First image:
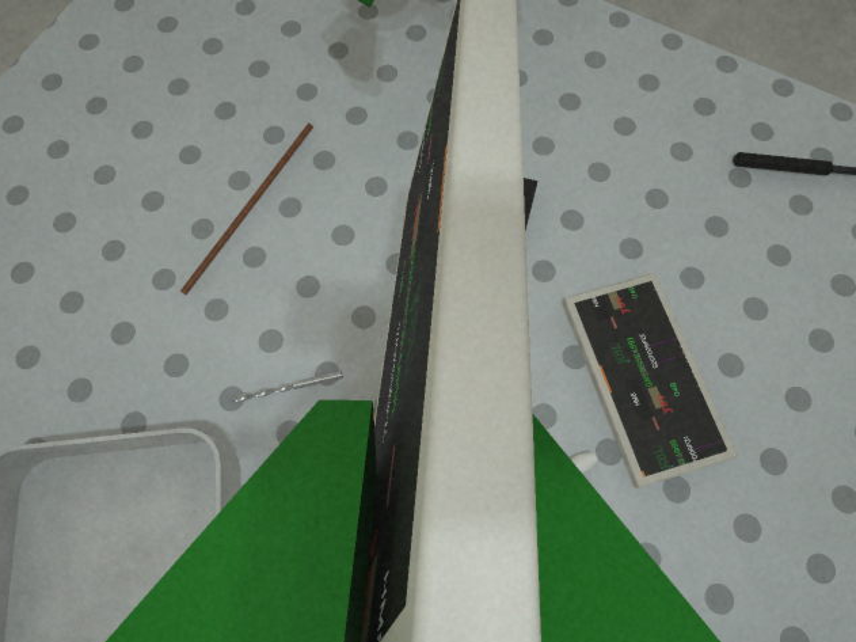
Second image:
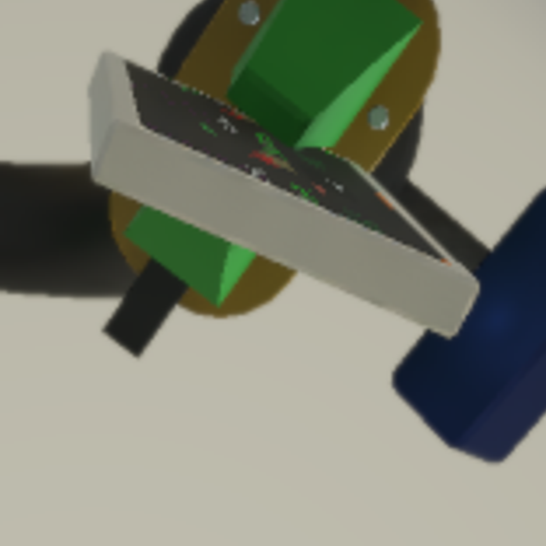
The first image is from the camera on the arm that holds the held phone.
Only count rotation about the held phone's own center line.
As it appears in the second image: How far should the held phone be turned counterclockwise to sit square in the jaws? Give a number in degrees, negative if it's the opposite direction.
-11.6
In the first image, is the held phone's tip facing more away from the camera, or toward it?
away
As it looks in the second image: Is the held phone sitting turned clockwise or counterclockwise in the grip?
counterclockwise
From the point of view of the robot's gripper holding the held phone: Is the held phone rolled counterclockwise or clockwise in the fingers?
clockwise
